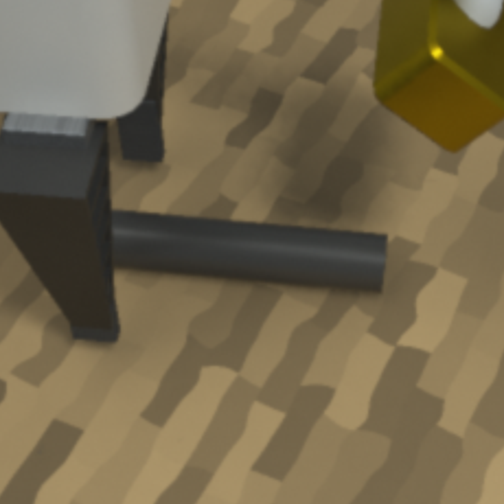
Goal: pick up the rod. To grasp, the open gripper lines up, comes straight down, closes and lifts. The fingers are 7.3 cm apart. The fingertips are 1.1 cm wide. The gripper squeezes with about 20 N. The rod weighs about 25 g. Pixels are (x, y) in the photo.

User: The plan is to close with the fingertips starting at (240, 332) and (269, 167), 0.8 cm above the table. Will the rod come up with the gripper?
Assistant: Yes
